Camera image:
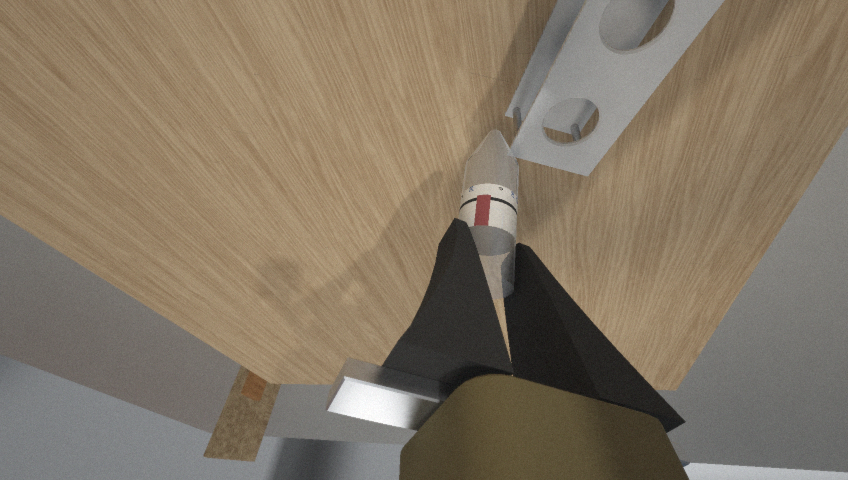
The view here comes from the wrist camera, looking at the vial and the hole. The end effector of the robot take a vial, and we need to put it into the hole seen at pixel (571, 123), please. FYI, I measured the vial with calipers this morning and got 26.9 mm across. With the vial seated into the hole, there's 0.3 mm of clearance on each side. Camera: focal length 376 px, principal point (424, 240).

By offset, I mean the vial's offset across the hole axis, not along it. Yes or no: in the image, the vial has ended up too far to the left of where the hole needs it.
Yes
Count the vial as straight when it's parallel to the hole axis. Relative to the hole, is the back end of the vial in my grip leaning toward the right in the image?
No
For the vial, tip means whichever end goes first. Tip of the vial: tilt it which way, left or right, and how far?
6° to the left
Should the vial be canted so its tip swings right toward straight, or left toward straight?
Left
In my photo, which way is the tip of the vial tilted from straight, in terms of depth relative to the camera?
Toward the camera
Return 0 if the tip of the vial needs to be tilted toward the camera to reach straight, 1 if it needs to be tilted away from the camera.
1
